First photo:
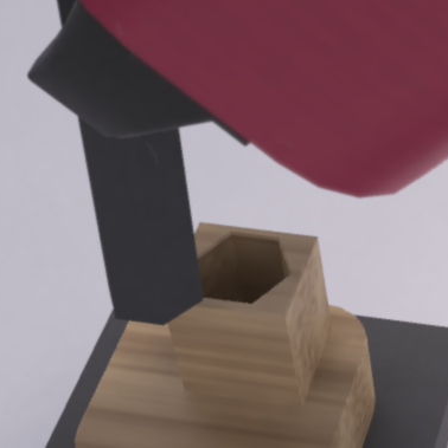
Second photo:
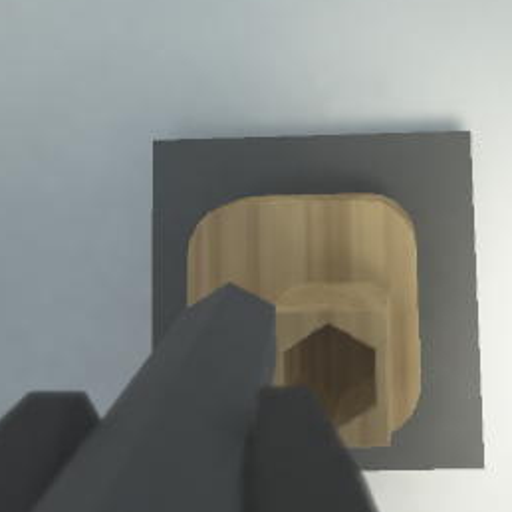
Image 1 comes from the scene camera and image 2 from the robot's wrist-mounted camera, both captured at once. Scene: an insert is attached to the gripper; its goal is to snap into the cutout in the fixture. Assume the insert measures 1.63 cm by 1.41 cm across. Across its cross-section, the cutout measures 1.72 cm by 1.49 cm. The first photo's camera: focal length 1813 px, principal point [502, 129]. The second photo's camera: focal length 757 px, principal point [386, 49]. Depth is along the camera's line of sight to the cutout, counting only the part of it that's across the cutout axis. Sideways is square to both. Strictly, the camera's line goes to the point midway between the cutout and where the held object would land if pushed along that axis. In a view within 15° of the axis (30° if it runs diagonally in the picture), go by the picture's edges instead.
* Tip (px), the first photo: [156, 299]
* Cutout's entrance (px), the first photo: [240, 267]
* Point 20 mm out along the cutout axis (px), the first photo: [223, 182]
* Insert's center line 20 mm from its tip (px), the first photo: [140, 201]
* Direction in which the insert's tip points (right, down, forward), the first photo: [0.01, 0.82, 0.58]
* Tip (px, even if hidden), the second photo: [230, 333]
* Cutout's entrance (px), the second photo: [329, 378]
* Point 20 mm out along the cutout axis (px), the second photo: [313, 425]
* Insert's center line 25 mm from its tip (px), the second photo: [208, 386]
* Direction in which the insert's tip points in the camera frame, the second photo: [-0.10, 0.12, 0.99]
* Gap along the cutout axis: 6.1 mm
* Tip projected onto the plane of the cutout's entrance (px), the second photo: [239, 324]
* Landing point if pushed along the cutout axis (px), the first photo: [162, 323]

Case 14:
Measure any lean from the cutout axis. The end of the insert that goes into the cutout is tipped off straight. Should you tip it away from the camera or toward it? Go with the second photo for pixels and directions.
toward

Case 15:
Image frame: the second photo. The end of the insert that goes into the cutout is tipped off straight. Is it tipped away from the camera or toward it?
away

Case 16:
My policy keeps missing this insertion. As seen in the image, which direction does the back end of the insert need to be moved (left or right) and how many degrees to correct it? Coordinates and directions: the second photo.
Left, 6 degrees

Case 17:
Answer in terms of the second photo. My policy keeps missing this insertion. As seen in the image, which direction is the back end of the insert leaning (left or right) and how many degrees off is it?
Right, 6 degrees
